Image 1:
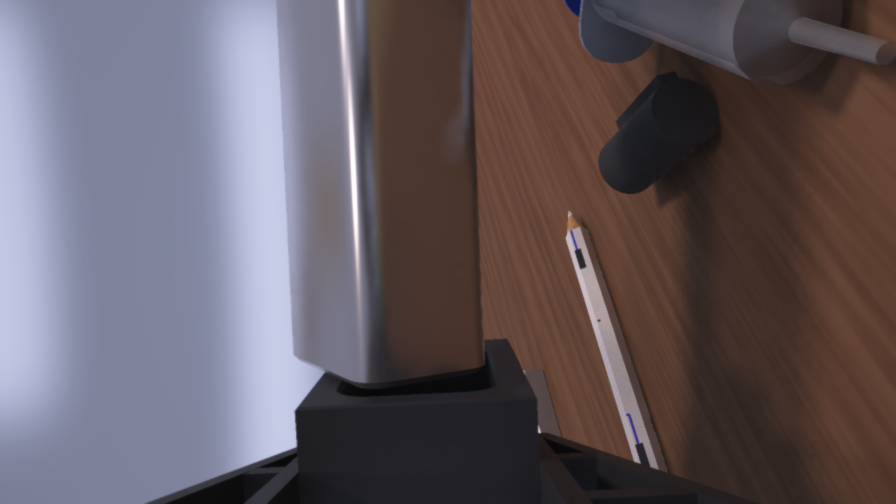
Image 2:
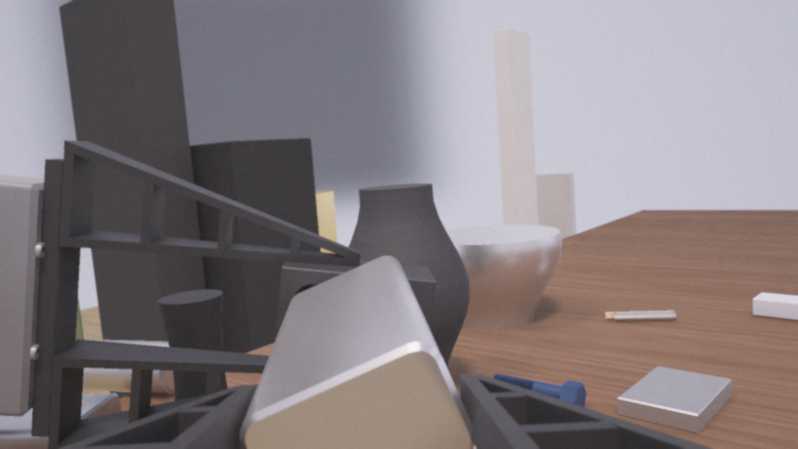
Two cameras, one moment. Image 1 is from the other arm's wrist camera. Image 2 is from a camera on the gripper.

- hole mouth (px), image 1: (421, 366)
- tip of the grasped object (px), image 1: (383, 364)
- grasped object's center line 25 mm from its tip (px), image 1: (377, 233)
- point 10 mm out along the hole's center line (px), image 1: (419, 314)
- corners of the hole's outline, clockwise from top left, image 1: (365, 349), (485, 343), (498, 389), (335, 397)
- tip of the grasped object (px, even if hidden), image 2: (355, 307)
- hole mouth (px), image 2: (354, 328)
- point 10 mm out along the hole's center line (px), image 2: (353, 336)
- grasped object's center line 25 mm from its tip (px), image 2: (355, 328)
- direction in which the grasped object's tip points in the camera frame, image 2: [-0.08, -0.11, 0.99]
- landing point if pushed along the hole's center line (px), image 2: (355, 307)
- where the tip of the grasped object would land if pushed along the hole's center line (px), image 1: (383, 368)
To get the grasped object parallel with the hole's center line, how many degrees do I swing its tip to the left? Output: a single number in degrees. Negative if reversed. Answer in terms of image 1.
-1
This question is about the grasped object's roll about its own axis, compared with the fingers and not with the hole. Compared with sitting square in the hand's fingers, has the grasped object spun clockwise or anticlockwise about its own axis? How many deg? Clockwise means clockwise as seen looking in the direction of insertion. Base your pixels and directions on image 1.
anticlockwise, 22 degrees
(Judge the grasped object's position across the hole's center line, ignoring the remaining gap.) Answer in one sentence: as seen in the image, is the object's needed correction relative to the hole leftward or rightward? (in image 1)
Its needed correction is rightward.
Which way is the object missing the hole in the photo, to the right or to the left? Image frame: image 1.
It's missing it to the left.
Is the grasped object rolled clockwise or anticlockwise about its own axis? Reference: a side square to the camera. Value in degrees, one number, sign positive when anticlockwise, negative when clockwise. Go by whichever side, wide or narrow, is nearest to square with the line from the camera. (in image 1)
24
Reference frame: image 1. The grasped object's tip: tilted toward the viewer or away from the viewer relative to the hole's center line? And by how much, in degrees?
toward, 1 degree
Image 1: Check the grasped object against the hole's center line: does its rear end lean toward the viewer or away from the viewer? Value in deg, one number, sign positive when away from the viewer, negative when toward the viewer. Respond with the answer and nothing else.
1
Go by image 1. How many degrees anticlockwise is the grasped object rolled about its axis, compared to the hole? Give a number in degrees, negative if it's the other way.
30
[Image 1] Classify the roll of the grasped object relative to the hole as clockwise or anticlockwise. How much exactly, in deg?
anticlockwise, 30 degrees
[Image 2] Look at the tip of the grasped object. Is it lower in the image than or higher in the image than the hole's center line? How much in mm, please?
higher, 7 mm
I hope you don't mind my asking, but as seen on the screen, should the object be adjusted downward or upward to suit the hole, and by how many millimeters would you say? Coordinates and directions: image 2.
Downward, 7 mm
